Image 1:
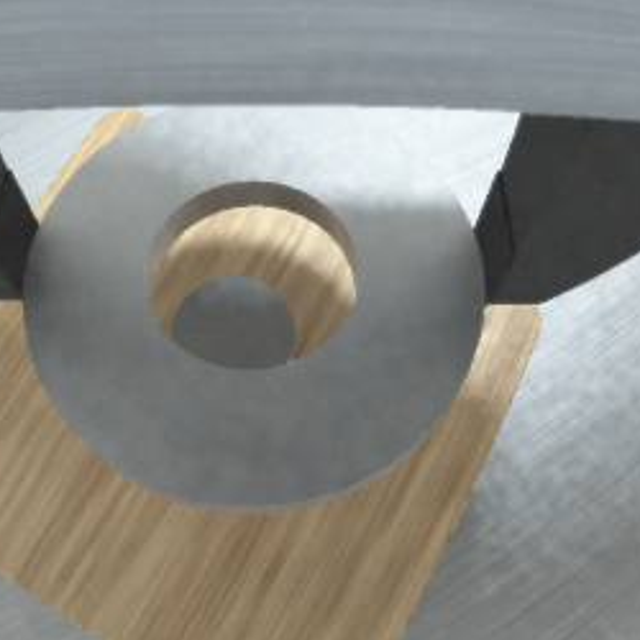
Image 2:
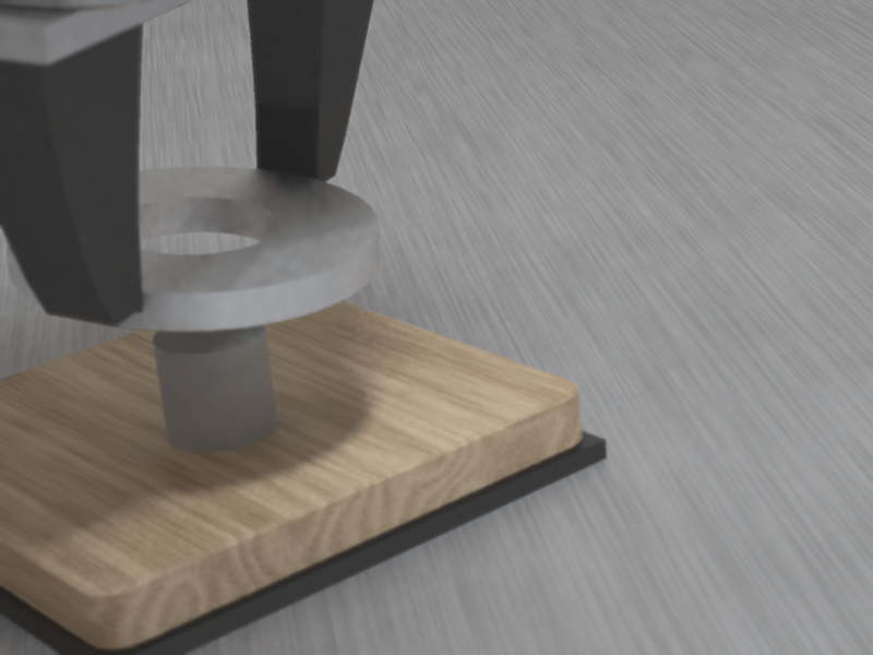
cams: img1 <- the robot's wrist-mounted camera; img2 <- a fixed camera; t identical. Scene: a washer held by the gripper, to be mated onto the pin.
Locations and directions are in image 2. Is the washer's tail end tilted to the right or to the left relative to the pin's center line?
right
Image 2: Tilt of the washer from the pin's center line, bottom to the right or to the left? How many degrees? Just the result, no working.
5.6° left
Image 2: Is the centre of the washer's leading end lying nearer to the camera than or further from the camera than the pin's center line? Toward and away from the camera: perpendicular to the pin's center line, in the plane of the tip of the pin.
nearer
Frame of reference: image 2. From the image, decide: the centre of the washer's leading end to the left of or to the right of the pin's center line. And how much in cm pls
0.05 cm left
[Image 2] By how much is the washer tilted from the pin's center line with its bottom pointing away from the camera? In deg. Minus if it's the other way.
2.6
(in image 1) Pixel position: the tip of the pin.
(233, 333)
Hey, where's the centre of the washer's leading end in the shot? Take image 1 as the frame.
(253, 291)
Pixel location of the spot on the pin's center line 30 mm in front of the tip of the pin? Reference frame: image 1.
(217, 254)
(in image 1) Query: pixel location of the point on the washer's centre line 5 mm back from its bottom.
(251, 273)
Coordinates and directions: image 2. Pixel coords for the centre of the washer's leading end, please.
(195, 260)
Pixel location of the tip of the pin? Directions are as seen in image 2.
(209, 332)
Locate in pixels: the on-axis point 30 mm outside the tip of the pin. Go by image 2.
(185, 162)
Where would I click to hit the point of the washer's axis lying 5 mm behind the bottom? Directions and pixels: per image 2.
(194, 232)
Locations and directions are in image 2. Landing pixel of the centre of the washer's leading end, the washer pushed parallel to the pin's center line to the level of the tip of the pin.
(207, 340)
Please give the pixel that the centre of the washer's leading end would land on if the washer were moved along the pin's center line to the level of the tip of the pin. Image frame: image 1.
(256, 323)
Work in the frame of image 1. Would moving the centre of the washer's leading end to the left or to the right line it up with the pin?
left
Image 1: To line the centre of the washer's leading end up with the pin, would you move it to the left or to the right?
left
